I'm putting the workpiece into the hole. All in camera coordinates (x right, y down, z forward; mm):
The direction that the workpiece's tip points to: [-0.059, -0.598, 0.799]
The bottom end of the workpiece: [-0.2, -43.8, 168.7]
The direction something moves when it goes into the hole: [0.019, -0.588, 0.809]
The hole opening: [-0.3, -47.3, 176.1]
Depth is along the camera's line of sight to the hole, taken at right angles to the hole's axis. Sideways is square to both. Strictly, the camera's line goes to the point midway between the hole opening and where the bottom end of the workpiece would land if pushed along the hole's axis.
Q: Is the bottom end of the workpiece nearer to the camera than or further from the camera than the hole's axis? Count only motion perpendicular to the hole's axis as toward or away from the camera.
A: nearer

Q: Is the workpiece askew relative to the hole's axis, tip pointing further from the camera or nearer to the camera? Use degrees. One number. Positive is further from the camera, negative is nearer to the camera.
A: -1

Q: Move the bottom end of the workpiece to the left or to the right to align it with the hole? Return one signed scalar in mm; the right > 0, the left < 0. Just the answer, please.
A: 0

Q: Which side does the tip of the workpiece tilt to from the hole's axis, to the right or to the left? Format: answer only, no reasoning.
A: left
